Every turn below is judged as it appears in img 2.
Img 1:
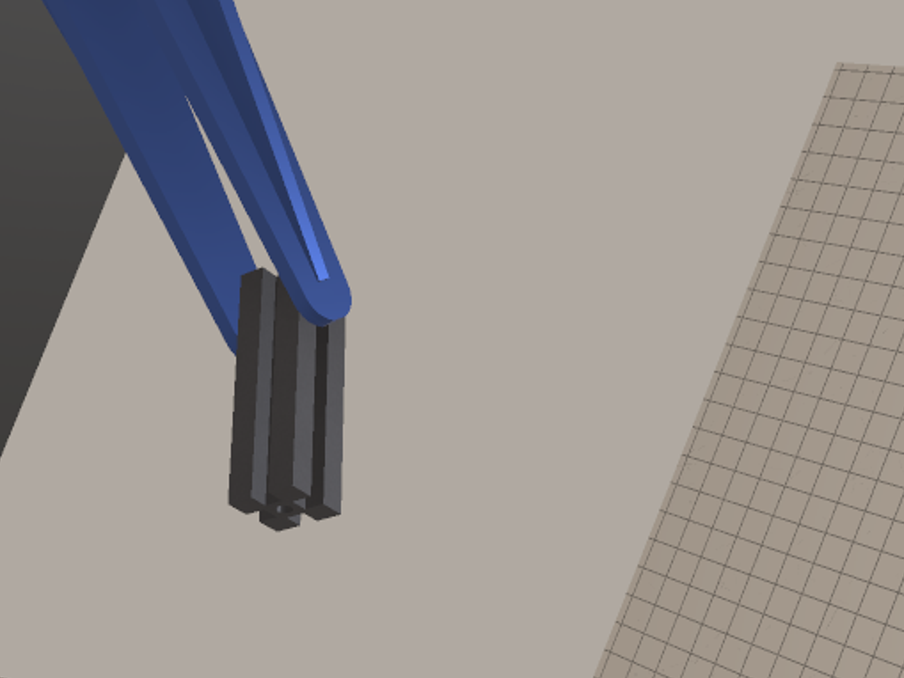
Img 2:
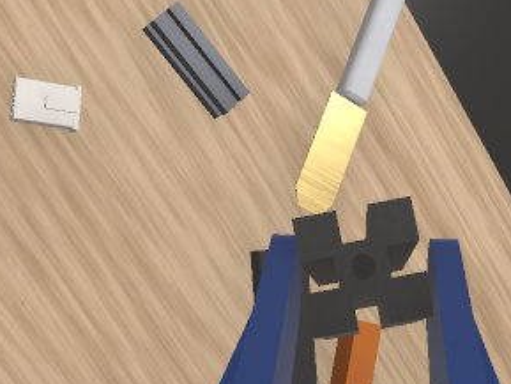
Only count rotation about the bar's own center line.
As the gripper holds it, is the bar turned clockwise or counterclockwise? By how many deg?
counterclockwise, 13°
